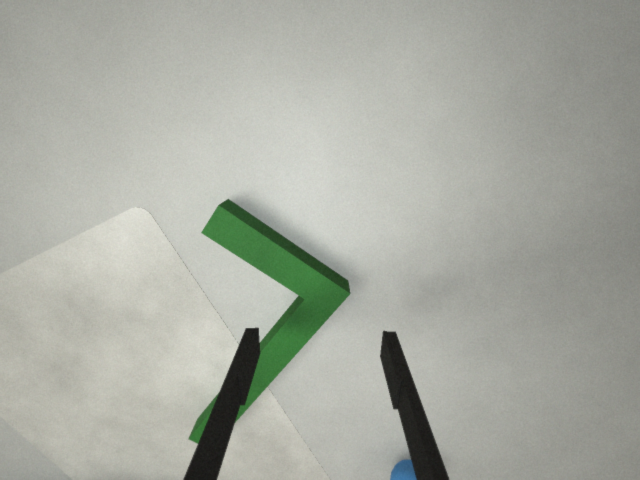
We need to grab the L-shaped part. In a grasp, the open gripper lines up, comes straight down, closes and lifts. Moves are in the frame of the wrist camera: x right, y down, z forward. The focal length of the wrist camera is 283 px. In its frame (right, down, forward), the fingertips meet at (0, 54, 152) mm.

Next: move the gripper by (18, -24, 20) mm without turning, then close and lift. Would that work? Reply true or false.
false
